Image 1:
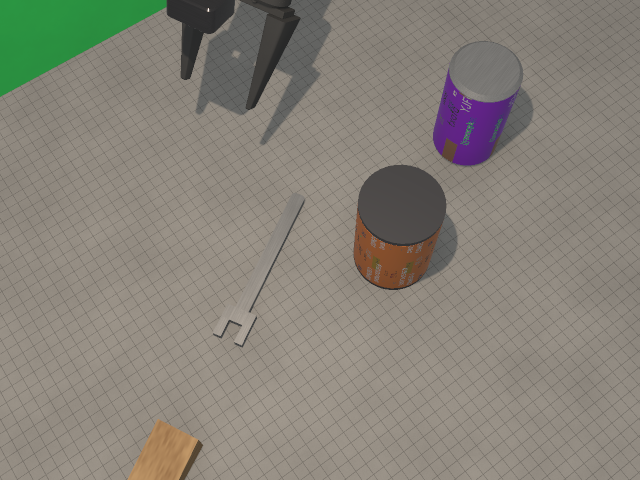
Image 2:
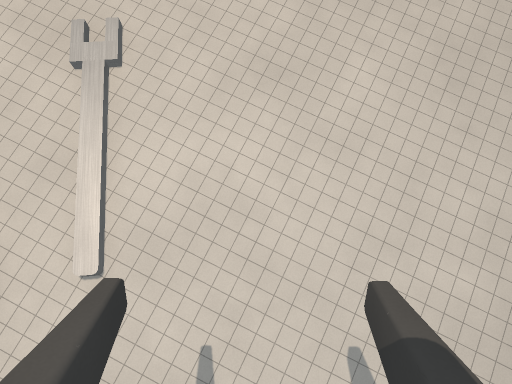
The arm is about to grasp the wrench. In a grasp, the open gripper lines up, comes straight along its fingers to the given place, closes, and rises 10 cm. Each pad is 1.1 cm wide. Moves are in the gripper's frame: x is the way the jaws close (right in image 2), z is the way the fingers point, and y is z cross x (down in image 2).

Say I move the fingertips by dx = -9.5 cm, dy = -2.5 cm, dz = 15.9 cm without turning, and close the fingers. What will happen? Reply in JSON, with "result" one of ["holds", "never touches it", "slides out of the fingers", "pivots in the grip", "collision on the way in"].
{"result": "holds"}

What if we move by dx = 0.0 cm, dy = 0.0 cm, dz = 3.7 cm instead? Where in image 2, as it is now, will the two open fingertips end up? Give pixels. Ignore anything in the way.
(157, 223) and (337, 225)

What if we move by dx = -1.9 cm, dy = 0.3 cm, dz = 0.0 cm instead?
(55, 300) and (294, 303)

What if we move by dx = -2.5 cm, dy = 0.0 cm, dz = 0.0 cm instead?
(28, 291) and (271, 293)

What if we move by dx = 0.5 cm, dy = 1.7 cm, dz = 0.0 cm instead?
(151, 341) and (375, 343)

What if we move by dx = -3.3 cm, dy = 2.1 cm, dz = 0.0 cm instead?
(17, 349) and (241, 351)

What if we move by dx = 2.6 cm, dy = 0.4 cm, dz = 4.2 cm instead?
(231, 226) and (402, 228)

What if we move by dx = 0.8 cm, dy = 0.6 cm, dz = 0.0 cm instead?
(159, 309) and (393, 311)
